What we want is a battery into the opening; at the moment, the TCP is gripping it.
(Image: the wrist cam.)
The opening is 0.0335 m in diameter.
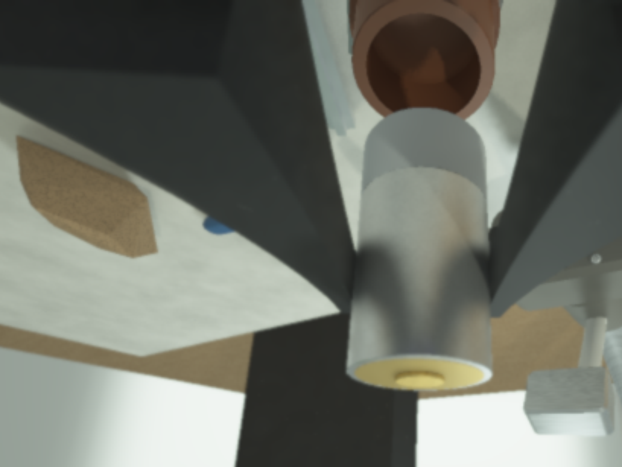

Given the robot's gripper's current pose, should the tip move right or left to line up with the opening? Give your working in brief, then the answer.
Tip at (425, 158), opening at (423, 74)
Gap along the axis ≈ 29.6 mm
Pushed straight in, it lands at (427, 75)
Its miss has a component of 3.6 px right
Scale that way ≈ 3.42 px/mm
Offset = 3.6 / 3.42 = 1.1 mm
Final answer: Left
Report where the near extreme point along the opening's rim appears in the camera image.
(425, 13)
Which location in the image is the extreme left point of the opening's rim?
(366, 71)
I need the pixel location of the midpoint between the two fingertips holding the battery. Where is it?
(422, 295)
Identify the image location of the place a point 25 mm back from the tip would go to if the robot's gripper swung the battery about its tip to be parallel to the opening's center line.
(423, 239)
